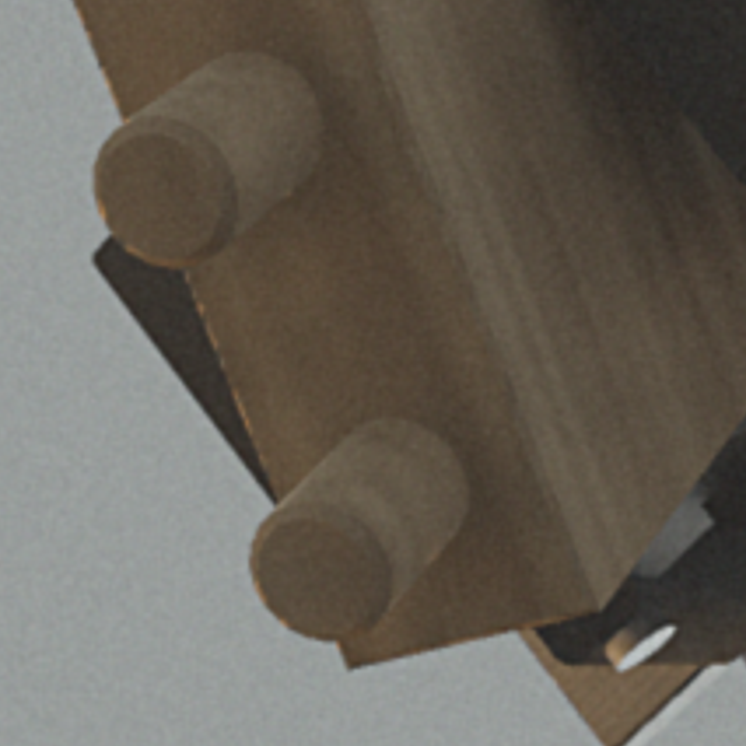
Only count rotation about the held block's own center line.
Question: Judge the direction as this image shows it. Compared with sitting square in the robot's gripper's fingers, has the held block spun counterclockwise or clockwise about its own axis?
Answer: Clockwise

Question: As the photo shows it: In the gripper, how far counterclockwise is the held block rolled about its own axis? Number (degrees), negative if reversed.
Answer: -28.0

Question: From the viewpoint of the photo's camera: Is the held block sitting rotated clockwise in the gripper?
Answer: Yes

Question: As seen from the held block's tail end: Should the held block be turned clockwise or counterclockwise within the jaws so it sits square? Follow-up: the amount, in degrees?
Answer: Clockwise, 28.0°
